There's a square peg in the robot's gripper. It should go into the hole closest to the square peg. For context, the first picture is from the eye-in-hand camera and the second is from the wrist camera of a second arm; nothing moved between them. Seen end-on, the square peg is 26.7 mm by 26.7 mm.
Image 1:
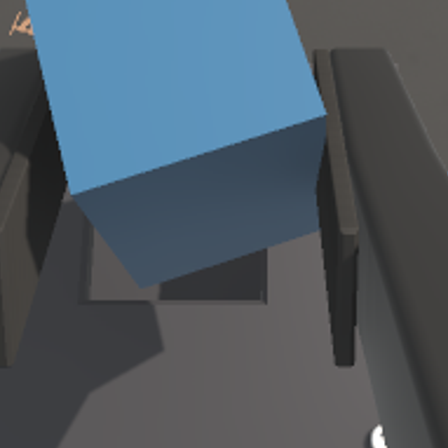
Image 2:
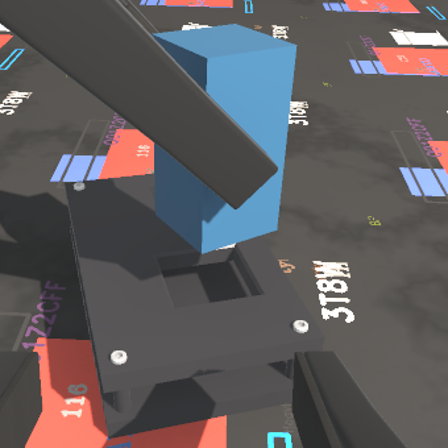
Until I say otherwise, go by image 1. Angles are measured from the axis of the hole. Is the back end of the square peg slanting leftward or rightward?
It slants leftward.
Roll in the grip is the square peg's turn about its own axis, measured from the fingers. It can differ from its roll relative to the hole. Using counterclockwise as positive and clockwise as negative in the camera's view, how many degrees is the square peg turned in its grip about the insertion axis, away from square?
+17°
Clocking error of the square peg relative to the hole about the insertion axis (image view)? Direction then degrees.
CCW 17 deg
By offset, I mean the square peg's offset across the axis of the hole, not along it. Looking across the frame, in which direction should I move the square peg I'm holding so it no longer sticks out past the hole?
To the left.
